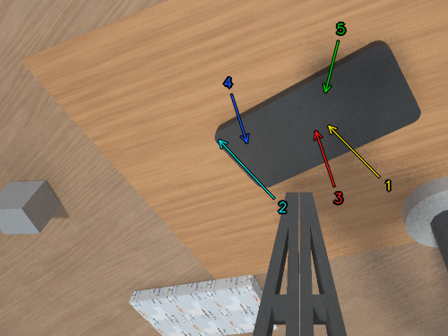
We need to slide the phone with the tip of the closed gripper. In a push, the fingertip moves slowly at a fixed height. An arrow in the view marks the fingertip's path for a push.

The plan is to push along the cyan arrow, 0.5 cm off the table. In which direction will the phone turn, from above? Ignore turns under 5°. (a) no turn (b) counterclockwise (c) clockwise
c
